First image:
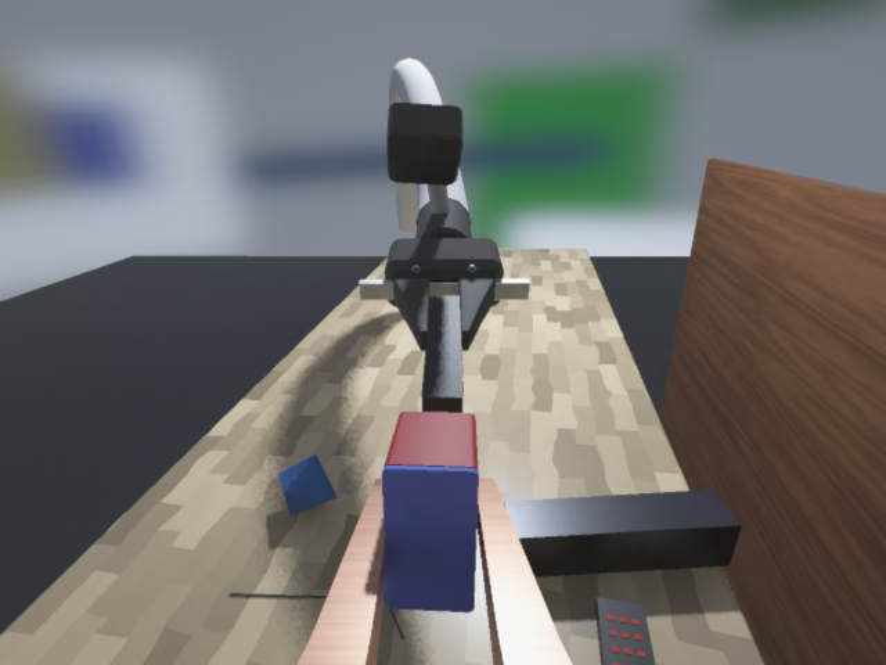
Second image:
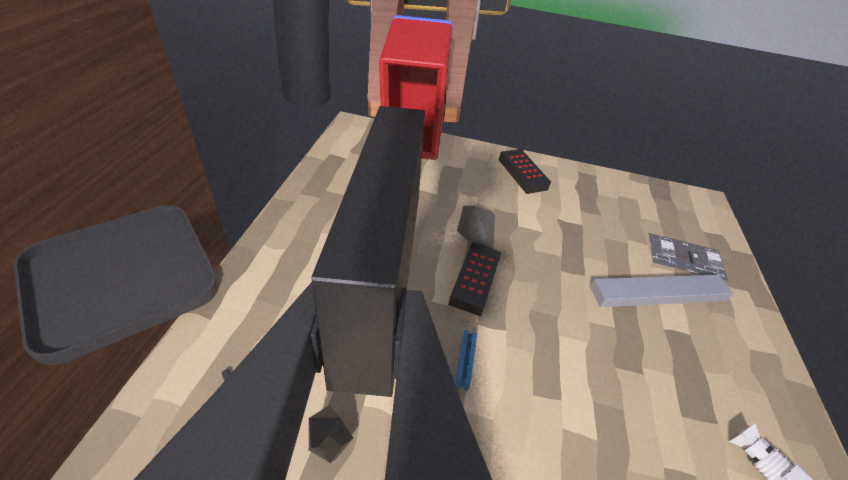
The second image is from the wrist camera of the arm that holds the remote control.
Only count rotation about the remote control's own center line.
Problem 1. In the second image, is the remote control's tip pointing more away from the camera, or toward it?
away
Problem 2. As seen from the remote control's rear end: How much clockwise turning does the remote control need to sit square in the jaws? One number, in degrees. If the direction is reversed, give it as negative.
0
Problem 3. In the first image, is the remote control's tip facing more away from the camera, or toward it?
toward
